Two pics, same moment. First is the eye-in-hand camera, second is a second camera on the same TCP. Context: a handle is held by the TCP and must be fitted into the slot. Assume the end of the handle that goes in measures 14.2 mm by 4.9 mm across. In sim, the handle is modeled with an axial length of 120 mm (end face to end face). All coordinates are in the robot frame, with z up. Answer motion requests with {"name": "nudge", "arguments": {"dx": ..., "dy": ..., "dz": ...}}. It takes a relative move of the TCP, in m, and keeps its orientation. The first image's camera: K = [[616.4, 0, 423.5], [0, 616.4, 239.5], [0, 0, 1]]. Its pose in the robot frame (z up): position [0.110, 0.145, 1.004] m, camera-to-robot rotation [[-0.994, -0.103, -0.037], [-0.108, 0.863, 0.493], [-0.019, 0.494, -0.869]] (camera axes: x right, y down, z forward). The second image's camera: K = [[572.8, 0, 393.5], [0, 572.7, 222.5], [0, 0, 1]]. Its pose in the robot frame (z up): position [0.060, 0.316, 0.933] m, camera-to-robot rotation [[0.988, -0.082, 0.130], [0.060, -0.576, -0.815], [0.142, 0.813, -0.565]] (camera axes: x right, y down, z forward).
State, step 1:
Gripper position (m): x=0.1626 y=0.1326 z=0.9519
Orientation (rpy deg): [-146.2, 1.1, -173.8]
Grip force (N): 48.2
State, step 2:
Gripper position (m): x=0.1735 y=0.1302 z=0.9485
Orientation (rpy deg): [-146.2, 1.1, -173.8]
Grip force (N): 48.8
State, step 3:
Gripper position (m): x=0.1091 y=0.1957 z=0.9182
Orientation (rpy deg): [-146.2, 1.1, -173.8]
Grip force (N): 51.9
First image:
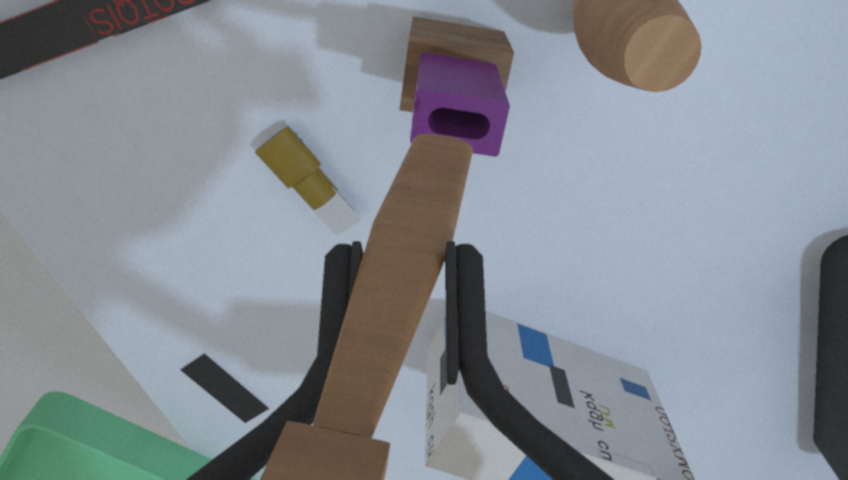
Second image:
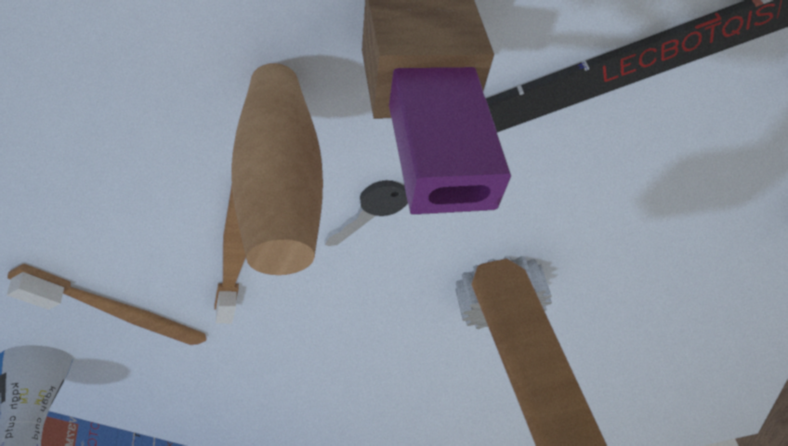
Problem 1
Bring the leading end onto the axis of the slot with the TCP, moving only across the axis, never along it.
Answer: {"name": "nudge", "arguments": {"dx": -0.0044, "dy": 0.0020, "dz": 0.0000}}
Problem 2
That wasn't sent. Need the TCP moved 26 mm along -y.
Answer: {"name": "nudge", "arguments": {"dx": 0.0000, "dy": -0.0260, "dz": 0.0000}}
